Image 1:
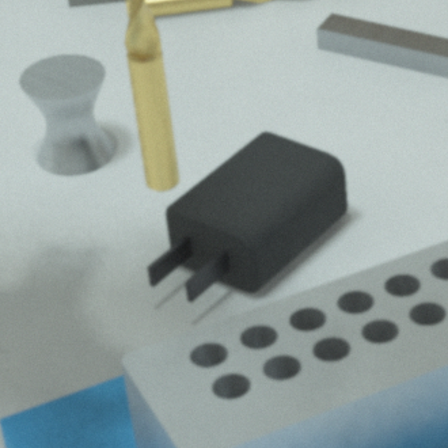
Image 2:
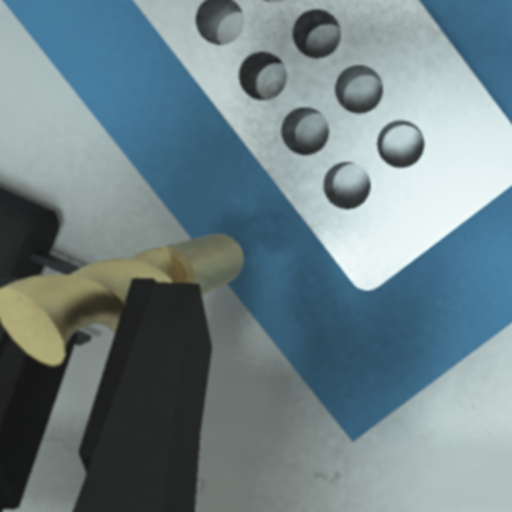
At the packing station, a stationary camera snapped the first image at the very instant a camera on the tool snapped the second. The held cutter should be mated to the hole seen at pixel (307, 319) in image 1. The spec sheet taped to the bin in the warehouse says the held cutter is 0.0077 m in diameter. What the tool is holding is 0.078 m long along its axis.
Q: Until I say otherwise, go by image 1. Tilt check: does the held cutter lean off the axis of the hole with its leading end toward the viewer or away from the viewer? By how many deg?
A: 0.3° away
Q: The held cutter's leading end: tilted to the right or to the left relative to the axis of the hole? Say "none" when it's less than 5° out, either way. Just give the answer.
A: none
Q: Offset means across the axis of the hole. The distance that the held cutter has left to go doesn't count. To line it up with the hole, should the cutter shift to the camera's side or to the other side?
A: the camera's side
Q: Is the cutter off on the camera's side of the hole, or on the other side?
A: the other side
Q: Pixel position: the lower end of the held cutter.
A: [163, 183]
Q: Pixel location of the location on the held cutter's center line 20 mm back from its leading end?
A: [152, 109]
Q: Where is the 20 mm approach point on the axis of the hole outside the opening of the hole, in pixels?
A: [301, 251]
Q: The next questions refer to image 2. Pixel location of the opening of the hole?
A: [262, 76]
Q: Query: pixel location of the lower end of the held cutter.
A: [219, 258]
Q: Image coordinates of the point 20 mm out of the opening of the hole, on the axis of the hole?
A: [242, 64]
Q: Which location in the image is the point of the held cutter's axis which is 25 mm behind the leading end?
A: [180, 272]
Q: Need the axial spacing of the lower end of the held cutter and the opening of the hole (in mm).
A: 35.2
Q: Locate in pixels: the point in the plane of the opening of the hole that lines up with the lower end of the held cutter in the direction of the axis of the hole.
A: [257, 245]
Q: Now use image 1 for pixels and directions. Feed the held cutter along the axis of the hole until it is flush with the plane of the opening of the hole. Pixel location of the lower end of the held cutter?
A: [180, 305]
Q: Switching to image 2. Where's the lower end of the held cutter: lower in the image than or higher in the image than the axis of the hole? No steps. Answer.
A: lower
